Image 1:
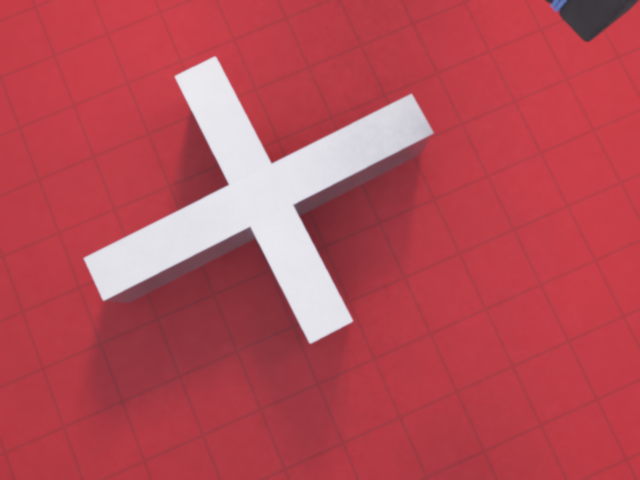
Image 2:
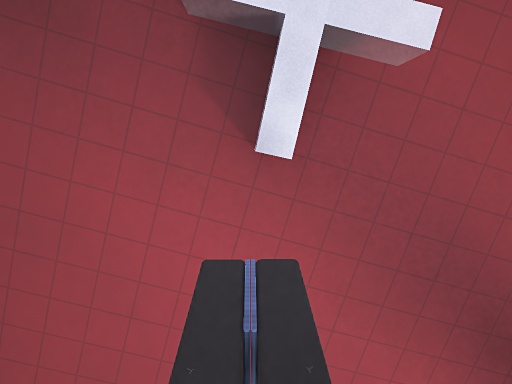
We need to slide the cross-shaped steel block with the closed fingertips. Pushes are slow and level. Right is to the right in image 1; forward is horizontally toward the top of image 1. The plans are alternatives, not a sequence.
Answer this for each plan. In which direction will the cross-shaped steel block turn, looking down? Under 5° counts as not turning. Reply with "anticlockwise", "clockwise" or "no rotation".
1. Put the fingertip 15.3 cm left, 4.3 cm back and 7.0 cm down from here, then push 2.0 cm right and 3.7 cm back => anticlockwise
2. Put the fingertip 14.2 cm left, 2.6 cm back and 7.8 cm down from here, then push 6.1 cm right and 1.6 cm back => clockwise
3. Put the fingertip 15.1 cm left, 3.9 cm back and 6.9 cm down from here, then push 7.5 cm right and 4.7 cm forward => clockwise
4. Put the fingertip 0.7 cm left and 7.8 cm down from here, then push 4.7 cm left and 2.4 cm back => no rotation
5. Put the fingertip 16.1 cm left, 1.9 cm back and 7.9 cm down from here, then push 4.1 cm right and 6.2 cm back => anticlockwise
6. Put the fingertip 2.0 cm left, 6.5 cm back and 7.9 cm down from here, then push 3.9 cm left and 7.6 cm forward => anticlockwise
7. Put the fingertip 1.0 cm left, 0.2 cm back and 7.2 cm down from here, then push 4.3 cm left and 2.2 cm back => no rotation
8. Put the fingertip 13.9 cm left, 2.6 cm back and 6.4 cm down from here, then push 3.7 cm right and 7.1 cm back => anticlockwise
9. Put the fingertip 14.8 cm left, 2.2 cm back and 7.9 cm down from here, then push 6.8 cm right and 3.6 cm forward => clockwise
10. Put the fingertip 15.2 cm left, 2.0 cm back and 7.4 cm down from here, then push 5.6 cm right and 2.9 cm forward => clockwise
